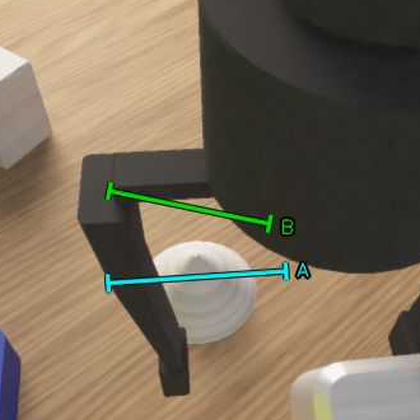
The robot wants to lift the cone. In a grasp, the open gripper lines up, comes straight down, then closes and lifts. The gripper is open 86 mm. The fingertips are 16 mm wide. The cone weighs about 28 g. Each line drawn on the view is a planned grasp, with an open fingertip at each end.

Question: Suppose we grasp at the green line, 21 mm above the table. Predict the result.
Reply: The fingers miss it, and close on air.
